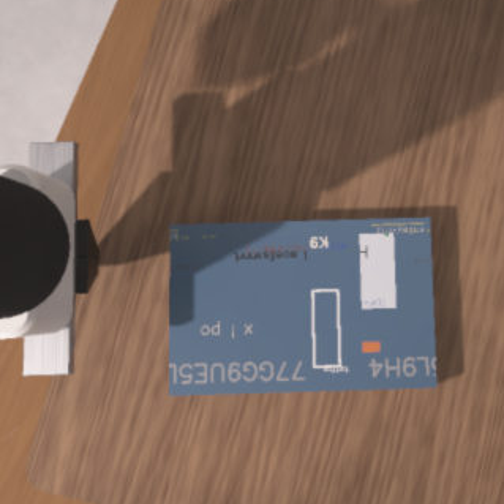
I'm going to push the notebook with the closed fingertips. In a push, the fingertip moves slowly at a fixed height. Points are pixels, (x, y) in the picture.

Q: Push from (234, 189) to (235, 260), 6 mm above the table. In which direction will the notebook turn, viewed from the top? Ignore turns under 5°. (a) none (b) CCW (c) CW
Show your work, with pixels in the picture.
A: In the picture, it goes mostly down.
The center of mass is at (302, 305).
The push's line passes left of the center of mass.
Pushing down, left of the center of mass, turns it counterclockwise.
Answer: b
